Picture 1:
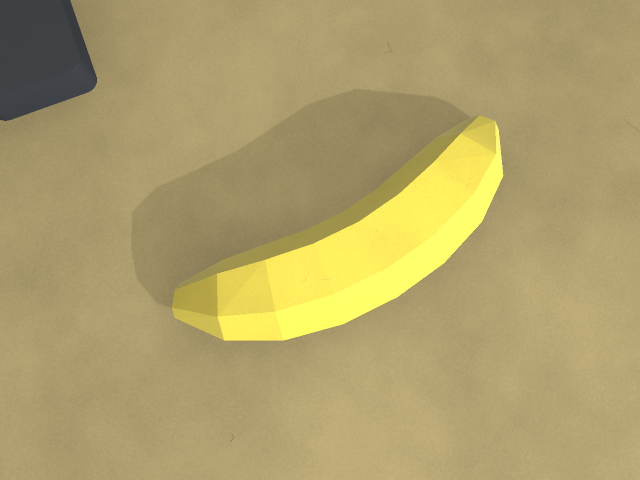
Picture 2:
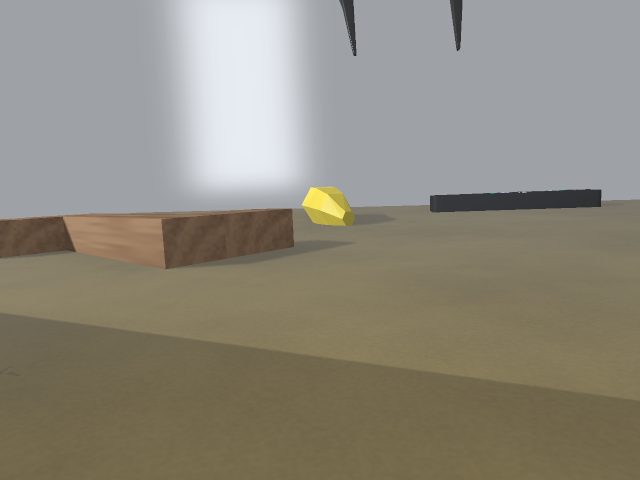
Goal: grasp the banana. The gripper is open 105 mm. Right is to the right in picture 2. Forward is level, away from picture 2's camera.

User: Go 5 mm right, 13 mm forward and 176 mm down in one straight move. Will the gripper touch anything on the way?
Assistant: Yes
